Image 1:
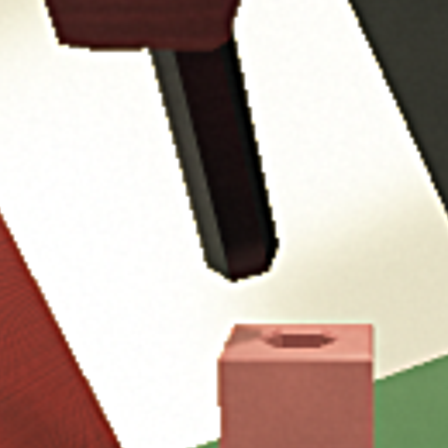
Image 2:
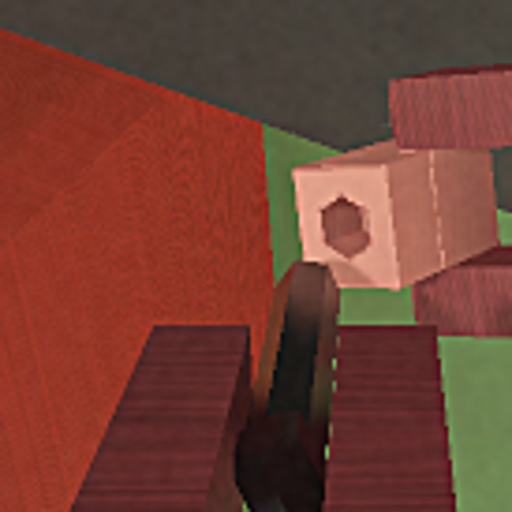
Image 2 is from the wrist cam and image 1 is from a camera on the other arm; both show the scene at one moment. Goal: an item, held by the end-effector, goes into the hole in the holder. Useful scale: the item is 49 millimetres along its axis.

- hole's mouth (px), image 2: (343, 228)

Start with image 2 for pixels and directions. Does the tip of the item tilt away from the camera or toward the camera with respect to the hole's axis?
away

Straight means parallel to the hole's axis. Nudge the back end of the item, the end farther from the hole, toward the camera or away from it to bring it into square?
Away from it
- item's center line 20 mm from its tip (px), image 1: (200, 79)

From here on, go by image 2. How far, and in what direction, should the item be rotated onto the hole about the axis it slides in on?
15 degrees clockwise

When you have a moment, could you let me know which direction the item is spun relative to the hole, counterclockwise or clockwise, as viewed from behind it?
Counterclockwise
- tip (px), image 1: (243, 259)
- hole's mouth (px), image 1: (299, 337)
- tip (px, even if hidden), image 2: (308, 287)
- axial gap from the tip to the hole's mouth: 7.2 mm
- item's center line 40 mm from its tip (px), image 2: (285, 440)

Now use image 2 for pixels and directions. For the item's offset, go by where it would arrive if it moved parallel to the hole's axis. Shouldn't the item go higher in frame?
Yes

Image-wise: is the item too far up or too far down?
Too far down

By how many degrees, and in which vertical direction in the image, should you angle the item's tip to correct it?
15° down

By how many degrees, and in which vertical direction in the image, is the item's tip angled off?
15° up
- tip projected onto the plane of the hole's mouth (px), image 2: (346, 272)
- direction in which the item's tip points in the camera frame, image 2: [0.02, -0.21, 0.98]
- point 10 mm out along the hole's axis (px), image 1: (298, 230)
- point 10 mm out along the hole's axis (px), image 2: (290, 247)
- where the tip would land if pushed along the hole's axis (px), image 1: (245, 337)

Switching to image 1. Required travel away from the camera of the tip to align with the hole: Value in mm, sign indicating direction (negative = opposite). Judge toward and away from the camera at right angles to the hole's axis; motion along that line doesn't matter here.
-0.7
